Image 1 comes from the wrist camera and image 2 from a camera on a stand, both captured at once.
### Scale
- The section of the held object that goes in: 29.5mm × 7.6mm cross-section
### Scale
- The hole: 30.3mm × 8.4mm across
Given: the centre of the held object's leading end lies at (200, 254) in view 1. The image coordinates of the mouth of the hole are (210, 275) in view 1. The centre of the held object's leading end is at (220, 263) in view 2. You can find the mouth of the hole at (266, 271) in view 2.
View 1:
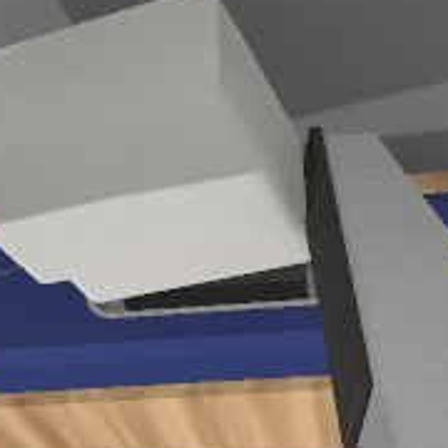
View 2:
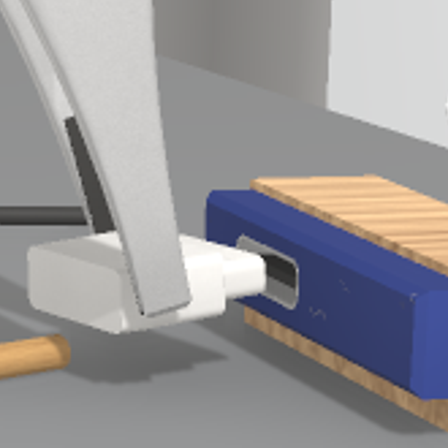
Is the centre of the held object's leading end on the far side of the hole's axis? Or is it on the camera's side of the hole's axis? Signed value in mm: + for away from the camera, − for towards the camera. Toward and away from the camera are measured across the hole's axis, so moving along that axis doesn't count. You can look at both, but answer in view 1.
-2
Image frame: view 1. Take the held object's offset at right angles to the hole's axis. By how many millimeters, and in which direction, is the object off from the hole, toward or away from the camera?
2 mm toward the camera
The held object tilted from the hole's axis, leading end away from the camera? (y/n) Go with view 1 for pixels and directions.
No
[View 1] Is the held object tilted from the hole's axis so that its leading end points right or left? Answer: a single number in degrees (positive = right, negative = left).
14
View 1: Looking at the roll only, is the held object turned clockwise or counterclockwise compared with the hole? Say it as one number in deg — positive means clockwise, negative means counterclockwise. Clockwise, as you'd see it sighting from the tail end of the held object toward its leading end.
0
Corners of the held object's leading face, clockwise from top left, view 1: (88, 251), (321, 200), (326, 259), (86, 306)
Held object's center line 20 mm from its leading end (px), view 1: (126, 165)
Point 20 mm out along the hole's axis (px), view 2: (171, 275)
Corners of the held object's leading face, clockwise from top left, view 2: (175, 232), (265, 256), (266, 295), (176, 269)
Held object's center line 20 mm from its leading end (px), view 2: (137, 278)
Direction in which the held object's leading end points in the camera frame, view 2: [0.81, -0.17, 0.56]
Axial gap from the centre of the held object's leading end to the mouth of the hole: 10 mm
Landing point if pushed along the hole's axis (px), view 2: (267, 261)
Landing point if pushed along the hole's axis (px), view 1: (210, 289)
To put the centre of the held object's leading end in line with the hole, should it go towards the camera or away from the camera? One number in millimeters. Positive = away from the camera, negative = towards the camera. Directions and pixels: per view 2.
0
